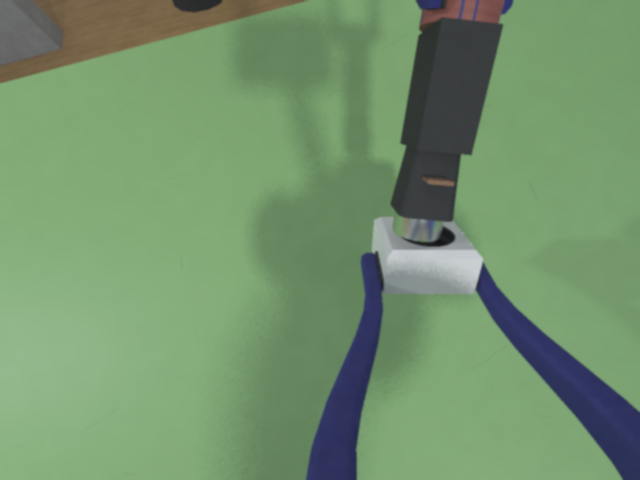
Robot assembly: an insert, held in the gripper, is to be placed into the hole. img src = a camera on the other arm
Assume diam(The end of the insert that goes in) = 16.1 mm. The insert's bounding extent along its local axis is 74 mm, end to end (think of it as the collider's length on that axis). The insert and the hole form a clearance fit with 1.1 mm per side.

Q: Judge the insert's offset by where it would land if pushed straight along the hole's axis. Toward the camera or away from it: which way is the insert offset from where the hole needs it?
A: Toward

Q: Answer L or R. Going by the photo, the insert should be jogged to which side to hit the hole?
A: R

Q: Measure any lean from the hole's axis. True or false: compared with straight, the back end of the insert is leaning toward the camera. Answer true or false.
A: false

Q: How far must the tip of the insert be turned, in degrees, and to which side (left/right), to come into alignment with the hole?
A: 3 degrees, right

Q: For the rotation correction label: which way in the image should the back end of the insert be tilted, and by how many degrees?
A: Left, 3°
